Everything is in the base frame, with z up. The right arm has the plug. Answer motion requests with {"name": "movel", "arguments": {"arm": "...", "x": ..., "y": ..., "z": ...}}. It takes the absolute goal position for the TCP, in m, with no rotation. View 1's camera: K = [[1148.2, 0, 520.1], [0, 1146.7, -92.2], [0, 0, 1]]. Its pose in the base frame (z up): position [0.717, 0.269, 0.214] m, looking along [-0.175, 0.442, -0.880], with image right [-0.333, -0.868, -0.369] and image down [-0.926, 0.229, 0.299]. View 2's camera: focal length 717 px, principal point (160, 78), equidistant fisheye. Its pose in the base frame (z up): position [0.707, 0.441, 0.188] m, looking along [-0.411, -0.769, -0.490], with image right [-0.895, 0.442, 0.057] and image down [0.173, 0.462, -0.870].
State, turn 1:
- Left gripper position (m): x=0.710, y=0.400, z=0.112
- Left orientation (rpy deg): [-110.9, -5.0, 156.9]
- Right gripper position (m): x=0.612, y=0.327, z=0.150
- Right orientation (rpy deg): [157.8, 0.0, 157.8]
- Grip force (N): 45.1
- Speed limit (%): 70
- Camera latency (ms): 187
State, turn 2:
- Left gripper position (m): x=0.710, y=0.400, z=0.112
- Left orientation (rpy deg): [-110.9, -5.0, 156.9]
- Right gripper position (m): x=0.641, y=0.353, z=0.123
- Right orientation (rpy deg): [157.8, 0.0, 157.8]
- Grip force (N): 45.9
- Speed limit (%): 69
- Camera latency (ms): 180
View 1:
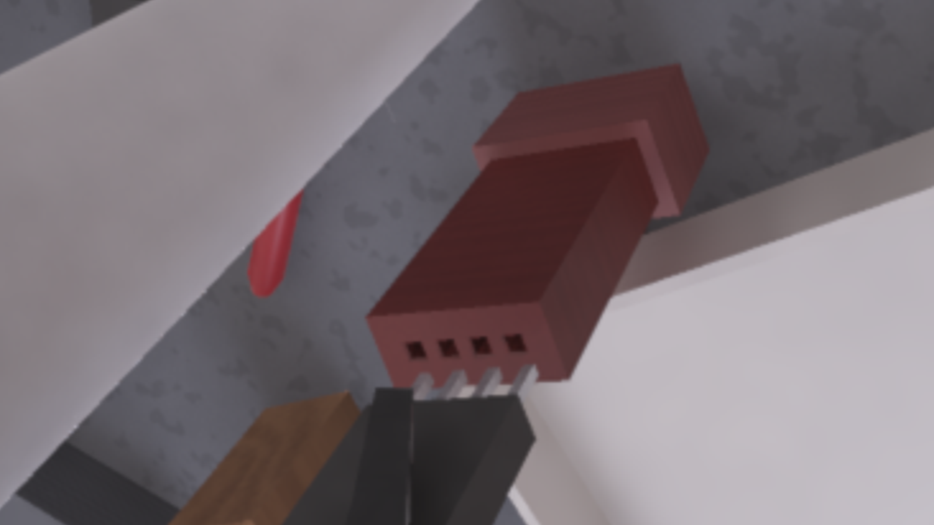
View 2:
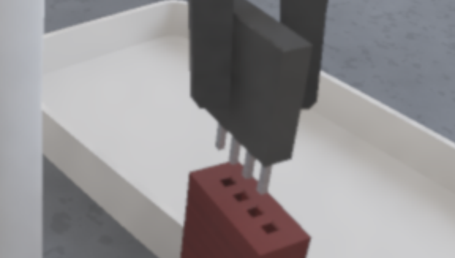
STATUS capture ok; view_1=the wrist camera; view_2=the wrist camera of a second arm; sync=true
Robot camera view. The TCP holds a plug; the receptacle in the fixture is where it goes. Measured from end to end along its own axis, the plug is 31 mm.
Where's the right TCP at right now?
x=0.641, y=0.353, z=0.123

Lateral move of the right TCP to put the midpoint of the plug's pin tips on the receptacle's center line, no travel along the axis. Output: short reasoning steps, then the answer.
Now at x=0.641, y=0.353, z=0.123
Move by x=0.000, y=0.004, z=0.000
x: 0.641 + 0.000 = 0.641
y: 0.353 + 0.004 = 0.357
z: 0.123 + 0.000 = 0.123
So: {"name": "movel", "arguments": {"arm": "right", "x": 0.641, "y": 0.357, "z": 0.123}}
